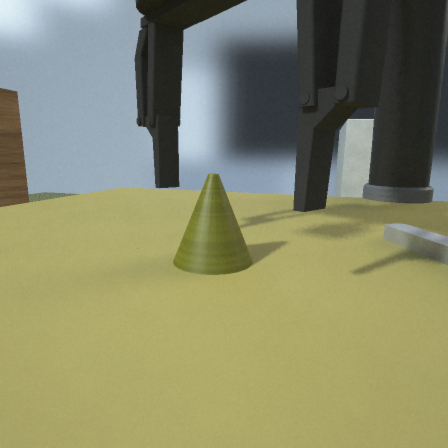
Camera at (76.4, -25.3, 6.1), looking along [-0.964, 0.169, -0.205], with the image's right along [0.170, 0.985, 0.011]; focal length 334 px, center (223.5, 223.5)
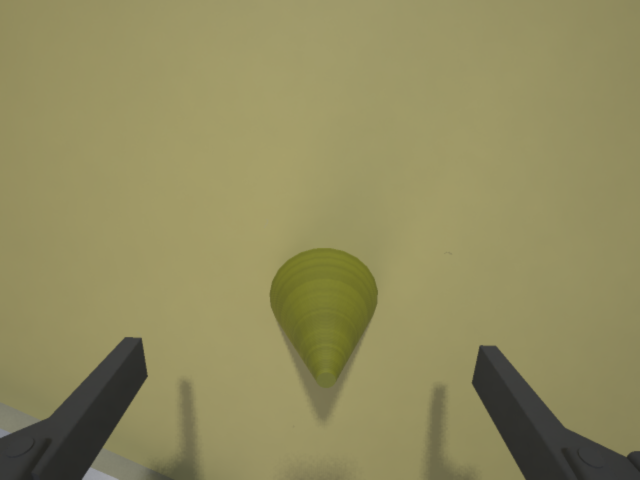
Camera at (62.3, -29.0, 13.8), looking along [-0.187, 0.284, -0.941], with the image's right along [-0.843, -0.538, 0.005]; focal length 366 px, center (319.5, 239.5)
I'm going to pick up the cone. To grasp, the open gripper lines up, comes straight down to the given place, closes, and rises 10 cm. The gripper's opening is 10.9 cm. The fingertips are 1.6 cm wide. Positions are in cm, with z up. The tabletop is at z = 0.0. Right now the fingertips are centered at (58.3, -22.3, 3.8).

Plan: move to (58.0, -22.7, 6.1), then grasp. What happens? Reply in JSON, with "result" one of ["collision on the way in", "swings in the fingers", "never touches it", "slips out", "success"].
{"result": "never touches it"}

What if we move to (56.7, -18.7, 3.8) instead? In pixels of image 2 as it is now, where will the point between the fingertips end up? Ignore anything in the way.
(295, 448)

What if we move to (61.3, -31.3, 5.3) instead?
(416, 37)
